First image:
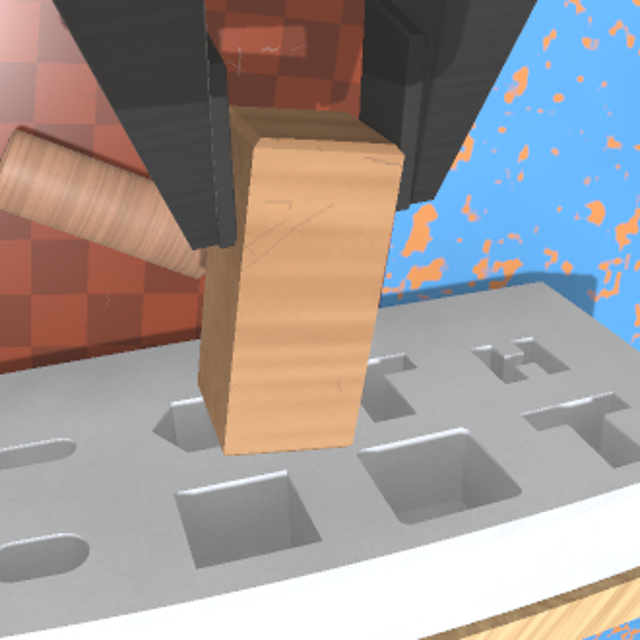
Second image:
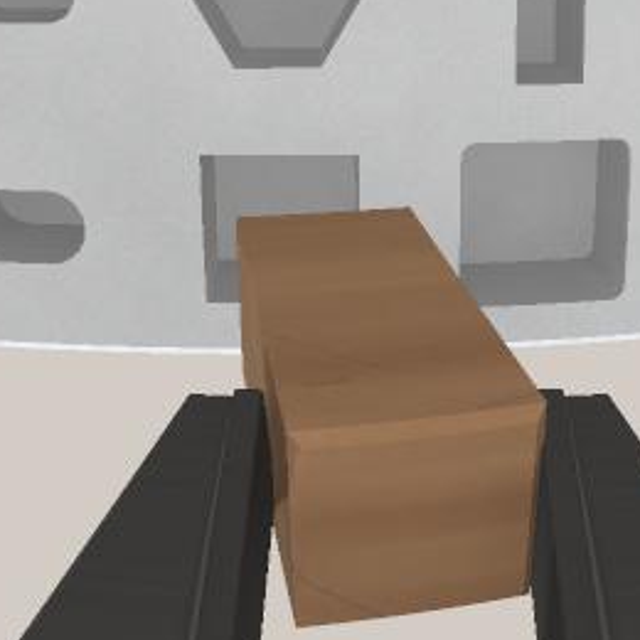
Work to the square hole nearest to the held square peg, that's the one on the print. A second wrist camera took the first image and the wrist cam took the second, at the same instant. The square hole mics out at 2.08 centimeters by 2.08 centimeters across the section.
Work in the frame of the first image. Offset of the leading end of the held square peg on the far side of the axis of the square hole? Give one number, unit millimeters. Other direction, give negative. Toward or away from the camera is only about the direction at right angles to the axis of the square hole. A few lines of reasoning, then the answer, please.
The first image: tip at [271, 419], square hole at [244, 516]
The second image: tip at [323, 288], square hole at [280, 231]
Let g be the gap along the axis, d the offset away from the first image's camera, and s the offset to the right in the first image
s ≈ 5.6 mm
In the first image it looks 14.7 mm out along the axis: 0.78 g + 0.63 d - 0.02 s = 14.7
In the second image it looks 6.1 mm out along the axis: 0.32 g - 0.95 d + 0.06 s = 6.1
Solving: g = 18.8 mm, d = 0.3 mm
Final answer: +0.3
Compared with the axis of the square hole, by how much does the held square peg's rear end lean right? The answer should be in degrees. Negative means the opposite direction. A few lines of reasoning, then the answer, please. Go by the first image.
Tip at [271, 419]
30 mm back along its center line: [293, 238]
If it were straight, that would be at [258, 236]
The difference has a component of 34.7 px right
At about 7.17 px/mm, that's 34.7 / 7.17 = 4.8 mm
Its rear end leans asin(4.8 / 30) = 9° that way, so its tip points left
Final answer: +9
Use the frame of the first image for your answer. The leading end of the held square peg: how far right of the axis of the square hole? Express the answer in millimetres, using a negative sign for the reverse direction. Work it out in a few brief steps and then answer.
Tip at [271, 419], square hole at [244, 516]
Gap along the axis ≈ 18.8 mm
Pushed straight in, it lands at [277, 512]
Its miss has a component of 33.5 px right
Scale that way ≈ 5.95 px/mm
Offset = 33.5 / 5.95 = 5.6 mm
Final answer: +5.6
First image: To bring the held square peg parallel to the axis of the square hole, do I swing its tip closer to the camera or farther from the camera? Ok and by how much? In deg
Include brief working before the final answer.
If it were straight, the held square peg would be seen about 58° from end-on
It's seen about 57° from end-on
Its rear end leans 58 - 57 = 1° closer to the camera, so its tip points farther from the camera
Final answer: 1 degree closer
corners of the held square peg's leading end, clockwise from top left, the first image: [204, 392], [307, 386], [342, 447], [228, 456]
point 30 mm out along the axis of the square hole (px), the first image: [229, 359]
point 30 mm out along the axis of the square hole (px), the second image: [270, 319]
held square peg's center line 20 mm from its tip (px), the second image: [355, 370]
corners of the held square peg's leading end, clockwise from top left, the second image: [244, 222], [398, 213], [397, 348], [250, 360]
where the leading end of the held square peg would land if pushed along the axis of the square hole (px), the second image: [323, 236]
